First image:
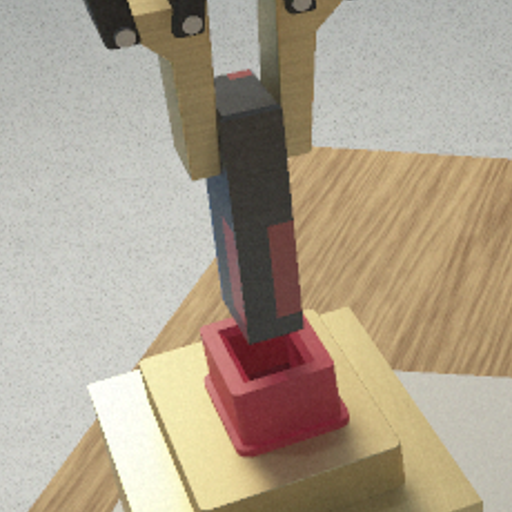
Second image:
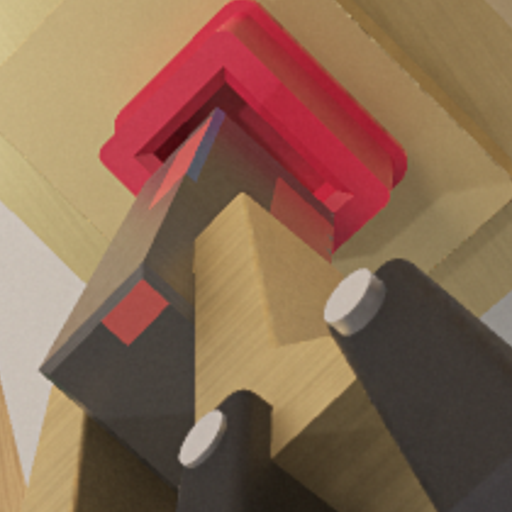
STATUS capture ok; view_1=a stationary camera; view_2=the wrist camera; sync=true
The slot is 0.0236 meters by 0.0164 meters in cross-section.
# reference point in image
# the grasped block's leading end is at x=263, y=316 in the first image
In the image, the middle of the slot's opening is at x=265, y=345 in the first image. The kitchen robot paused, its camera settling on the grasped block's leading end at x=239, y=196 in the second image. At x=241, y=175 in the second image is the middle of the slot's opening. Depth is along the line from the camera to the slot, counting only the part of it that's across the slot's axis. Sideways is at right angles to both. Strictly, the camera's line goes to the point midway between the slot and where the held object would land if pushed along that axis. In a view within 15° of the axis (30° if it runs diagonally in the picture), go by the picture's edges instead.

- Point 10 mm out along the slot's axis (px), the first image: x=259, y=316
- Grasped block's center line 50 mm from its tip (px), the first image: x=243, y=157
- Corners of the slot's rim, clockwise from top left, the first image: x=225, y=332, x=280, y=315, x=306, y=359, x=249, y=377
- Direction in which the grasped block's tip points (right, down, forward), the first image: [0.04, 0.80, 0.60]
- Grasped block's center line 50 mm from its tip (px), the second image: x=198, y=327
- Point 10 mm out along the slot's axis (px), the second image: x=231, y=194
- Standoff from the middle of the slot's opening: 10.2 mm
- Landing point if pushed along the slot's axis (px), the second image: x=249, y=177
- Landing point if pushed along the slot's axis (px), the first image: x=268, y=346
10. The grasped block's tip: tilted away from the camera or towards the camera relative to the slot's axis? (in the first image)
Away
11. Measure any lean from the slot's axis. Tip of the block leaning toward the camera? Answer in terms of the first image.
No
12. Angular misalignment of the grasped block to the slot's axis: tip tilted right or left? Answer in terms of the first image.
Left
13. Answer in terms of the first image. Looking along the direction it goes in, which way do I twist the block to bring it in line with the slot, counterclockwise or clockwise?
Twist it 1.8° clockwise.
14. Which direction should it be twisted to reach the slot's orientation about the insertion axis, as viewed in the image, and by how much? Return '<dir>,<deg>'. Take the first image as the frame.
clockwise,1.8
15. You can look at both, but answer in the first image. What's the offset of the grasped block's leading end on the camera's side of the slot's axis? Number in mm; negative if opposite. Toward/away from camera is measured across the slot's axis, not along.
0.9
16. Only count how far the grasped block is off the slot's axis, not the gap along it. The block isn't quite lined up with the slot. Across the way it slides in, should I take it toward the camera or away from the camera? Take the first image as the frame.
away
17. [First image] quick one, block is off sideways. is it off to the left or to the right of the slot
to the right
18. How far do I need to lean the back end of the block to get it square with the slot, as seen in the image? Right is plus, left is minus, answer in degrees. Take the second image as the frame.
-3.1°
